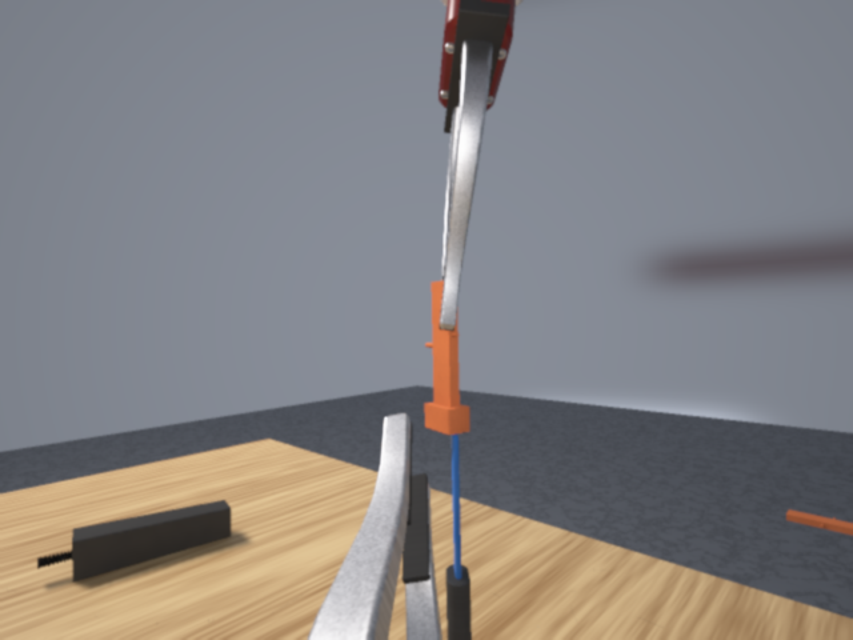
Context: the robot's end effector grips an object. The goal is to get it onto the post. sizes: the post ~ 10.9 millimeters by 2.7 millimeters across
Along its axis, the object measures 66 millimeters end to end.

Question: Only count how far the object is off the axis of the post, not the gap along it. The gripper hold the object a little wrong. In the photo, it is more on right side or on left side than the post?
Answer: Left side
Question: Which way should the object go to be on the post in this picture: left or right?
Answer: right
